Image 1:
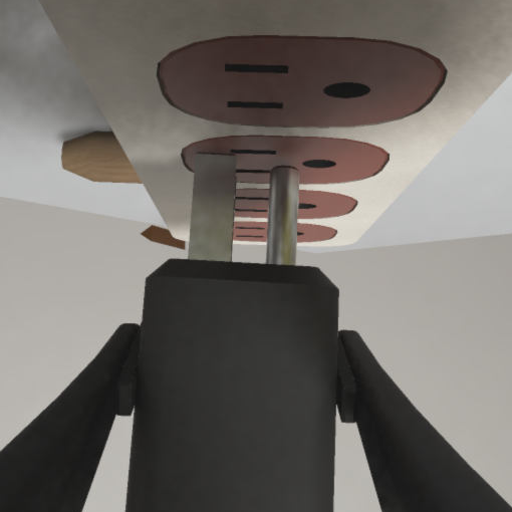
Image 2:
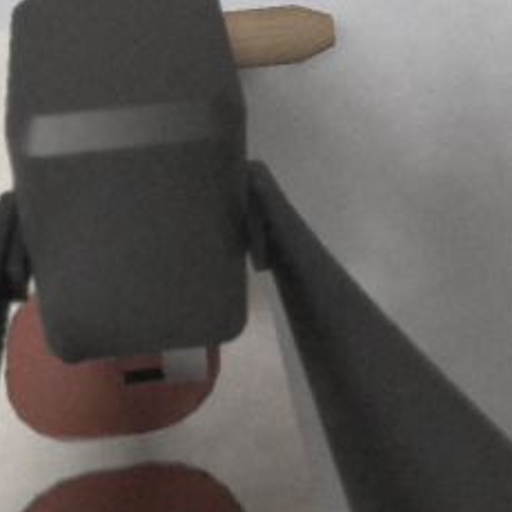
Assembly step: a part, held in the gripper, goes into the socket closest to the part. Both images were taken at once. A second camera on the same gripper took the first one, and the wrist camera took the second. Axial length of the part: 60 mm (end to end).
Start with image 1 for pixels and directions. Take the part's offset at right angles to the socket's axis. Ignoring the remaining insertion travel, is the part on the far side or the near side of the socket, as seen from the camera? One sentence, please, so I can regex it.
It is on the near side.
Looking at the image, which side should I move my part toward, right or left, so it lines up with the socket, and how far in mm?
Right, 5.7 mm
